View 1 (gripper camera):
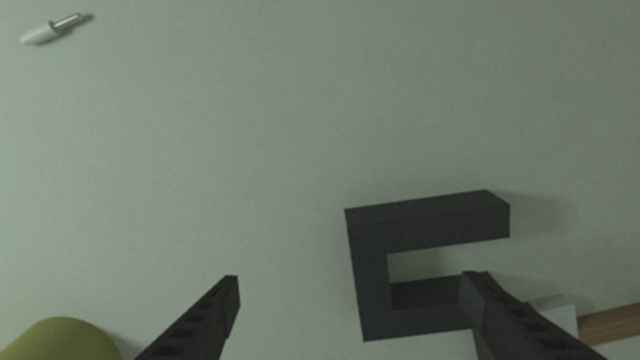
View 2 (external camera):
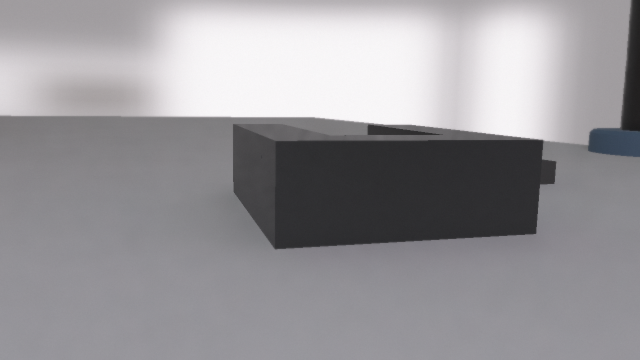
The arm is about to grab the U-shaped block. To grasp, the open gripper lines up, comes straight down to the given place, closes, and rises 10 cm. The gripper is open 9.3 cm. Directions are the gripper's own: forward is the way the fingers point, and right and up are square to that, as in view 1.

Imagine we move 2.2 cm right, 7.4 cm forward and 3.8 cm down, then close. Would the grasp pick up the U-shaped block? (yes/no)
yes
